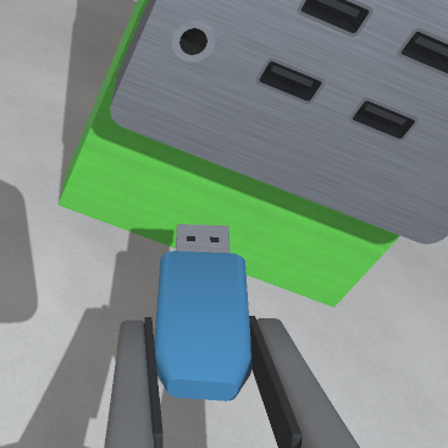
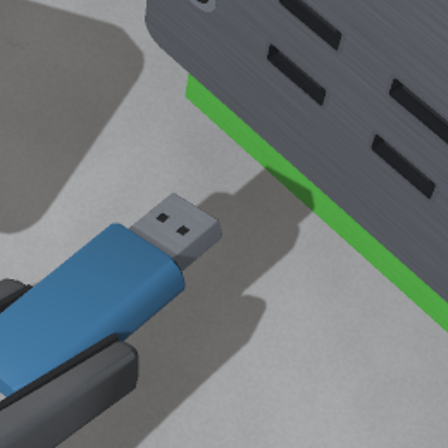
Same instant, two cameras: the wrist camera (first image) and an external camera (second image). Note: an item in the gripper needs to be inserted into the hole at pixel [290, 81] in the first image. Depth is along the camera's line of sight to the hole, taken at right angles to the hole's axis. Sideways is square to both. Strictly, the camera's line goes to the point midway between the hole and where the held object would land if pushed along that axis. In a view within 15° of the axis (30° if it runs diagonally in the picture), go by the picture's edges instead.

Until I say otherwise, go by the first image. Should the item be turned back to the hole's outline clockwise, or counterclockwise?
clockwise

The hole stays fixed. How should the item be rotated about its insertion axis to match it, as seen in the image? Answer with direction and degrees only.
clockwise 23 degrees

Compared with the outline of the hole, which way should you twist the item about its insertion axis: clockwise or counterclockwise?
Twist it clockwise.

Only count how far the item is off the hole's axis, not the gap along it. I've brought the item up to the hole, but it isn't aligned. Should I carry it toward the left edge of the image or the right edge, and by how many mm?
The right edge, 22 mm

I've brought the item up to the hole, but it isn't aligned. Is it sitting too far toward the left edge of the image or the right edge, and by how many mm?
The left edge, 22 mm

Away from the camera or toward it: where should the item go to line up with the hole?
Toward it

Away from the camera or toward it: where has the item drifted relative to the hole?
Away from it
